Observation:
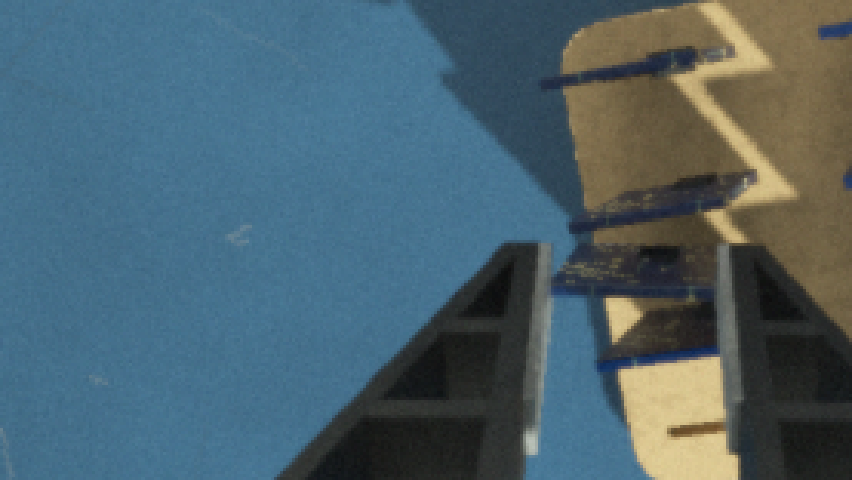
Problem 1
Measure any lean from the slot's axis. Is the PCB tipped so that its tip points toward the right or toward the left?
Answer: Its tip points toward the left.

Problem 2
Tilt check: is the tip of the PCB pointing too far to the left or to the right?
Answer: left

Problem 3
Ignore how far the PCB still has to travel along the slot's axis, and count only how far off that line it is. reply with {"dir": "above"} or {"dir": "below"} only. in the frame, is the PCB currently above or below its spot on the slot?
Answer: {"dir": "above"}

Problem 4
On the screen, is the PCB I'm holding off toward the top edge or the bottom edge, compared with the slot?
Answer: top

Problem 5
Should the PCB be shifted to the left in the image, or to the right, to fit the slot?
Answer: It should be shifted to the right.

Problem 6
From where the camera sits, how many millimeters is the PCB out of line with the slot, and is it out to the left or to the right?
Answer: 12.6 mm, to the left

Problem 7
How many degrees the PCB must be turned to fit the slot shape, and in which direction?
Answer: 11° counterclockwise
